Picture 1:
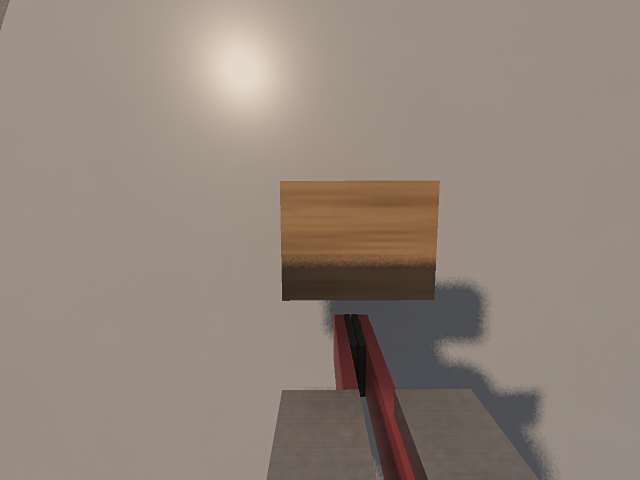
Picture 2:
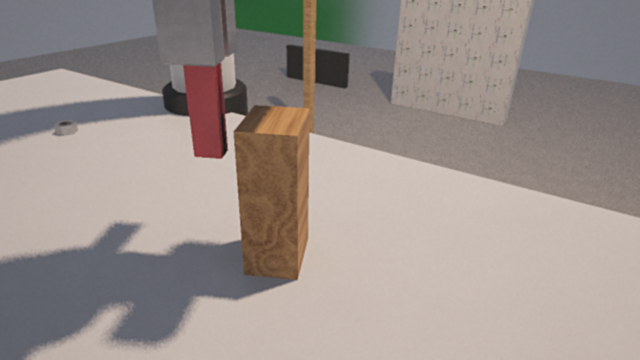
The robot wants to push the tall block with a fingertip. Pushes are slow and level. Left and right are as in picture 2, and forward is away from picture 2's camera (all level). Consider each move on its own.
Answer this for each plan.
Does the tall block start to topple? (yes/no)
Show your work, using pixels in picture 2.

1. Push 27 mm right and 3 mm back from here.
Center of mass: (276, 193)
Path: (211, 154) to (263, 158)
The push is 61 mm up, and the edge of the base is 15 mm past the center of mass.
Tipping takes table friction over about 0.2, and most tables have more.
Answer: yes

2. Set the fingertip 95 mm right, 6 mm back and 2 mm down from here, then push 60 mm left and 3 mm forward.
Center of mass: (276, 193)
Path: (397, 167) to (278, 162)
The push is 59 mm up, and the edge of the base is 15 mm past the center of mass.
Tipping takes table friction over about 0.3, and most tables have more.
Answer: yes
